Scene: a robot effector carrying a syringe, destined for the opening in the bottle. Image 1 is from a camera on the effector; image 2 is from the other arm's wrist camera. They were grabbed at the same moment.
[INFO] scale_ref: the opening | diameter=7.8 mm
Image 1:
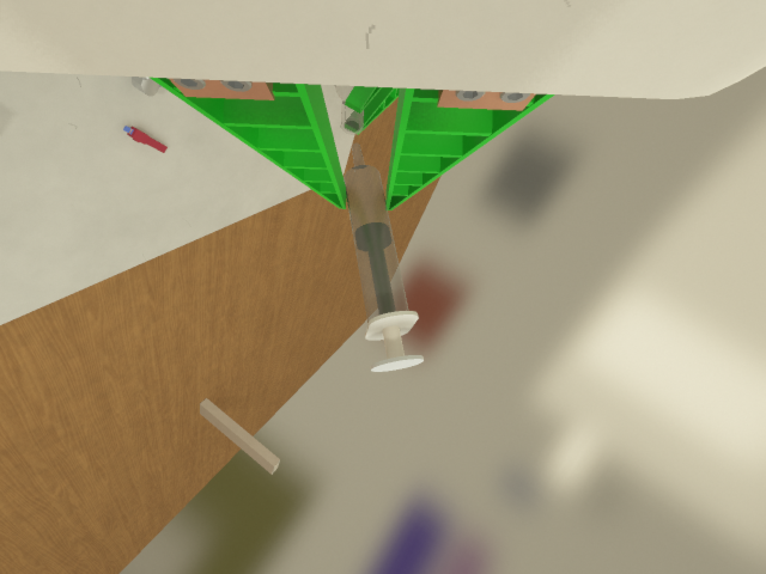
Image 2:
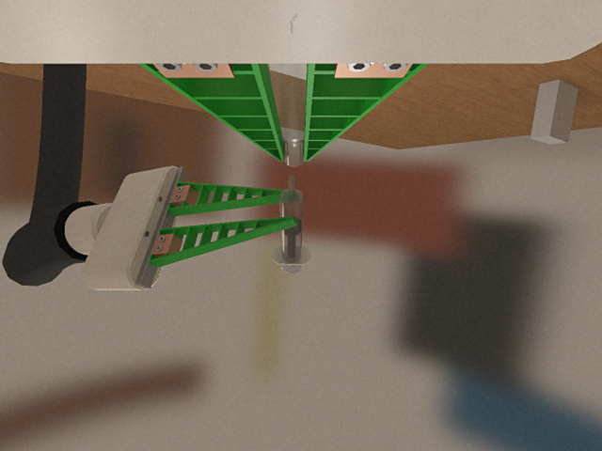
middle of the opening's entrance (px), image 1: x=352, y=126
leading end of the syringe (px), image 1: x=355, y=146
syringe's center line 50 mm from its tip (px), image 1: x=372, y=234
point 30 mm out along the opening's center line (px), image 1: x=350, y=175
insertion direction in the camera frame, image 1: [0.00, -0.94, 0.35]
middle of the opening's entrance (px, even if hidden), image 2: x=294, y=160
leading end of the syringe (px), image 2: x=291, y=176
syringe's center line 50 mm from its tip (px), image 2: x=291, y=225
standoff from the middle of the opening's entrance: 13.7 mm
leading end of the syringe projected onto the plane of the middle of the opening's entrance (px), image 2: x=291, y=162
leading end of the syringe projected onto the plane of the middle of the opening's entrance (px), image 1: x=356, y=124

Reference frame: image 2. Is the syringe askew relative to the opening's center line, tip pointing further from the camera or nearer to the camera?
further

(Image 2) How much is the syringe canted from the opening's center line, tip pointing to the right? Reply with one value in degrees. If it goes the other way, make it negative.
2

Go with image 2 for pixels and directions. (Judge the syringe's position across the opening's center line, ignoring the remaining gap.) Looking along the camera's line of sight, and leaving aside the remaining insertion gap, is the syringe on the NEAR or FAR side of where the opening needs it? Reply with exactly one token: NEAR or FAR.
NEAR

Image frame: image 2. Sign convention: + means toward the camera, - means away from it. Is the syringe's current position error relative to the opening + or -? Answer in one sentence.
The error is +.
